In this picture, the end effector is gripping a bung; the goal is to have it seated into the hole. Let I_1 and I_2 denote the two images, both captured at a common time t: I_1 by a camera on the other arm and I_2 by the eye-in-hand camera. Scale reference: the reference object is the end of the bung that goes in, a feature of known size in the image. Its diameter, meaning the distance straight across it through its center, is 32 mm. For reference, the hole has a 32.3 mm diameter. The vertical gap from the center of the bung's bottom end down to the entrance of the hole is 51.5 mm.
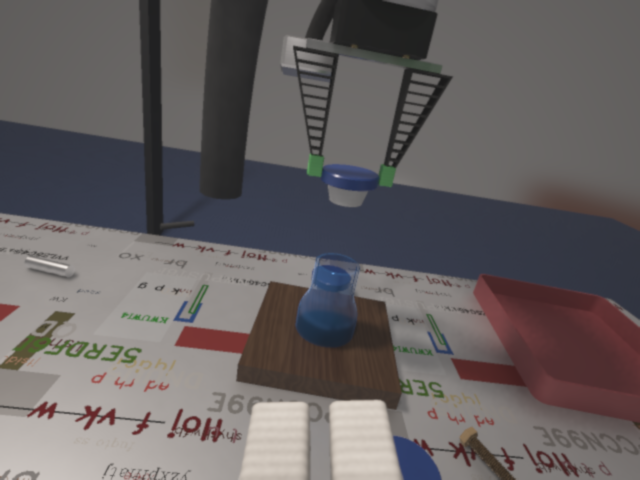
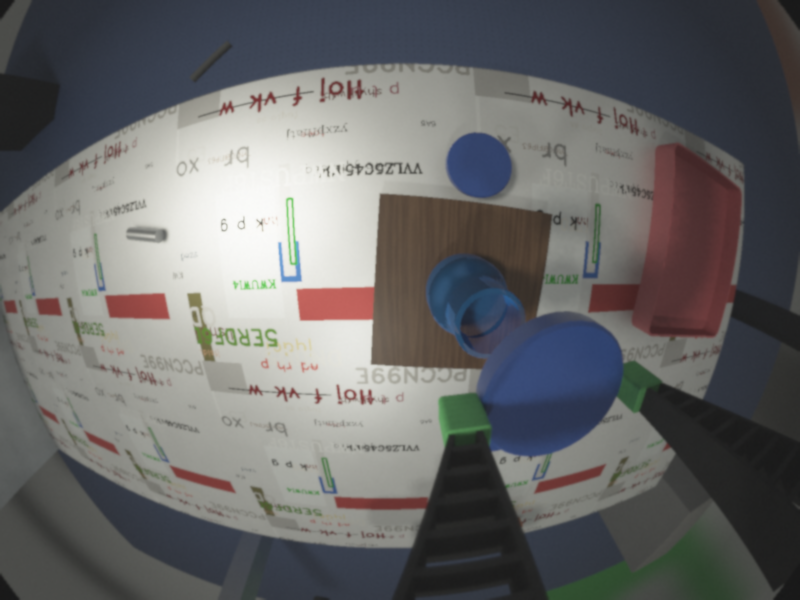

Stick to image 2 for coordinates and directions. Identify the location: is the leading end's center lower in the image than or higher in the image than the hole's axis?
Higher
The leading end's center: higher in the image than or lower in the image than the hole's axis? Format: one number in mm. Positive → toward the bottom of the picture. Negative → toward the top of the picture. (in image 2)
-7.8
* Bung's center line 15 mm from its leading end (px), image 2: [547, 382]
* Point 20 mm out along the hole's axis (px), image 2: [504, 341]
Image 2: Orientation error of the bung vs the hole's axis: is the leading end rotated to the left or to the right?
Right
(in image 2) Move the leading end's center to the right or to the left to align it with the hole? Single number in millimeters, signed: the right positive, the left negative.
3.1
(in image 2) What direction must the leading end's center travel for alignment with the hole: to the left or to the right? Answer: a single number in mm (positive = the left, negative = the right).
-3.1
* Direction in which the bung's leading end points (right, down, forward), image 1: [-0.13, 0.90, 0.41]
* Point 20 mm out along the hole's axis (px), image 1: [342, 241]
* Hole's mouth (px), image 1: [338, 263]
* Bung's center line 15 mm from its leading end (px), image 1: [348, 182]
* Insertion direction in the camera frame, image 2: [-0.01, -0.28, 0.96]
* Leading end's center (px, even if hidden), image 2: [529, 358]
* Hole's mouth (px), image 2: [491, 324]
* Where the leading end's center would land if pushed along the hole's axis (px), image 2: [487, 310]
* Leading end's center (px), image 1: [345, 201]
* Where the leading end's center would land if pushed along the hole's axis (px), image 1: [333, 258]
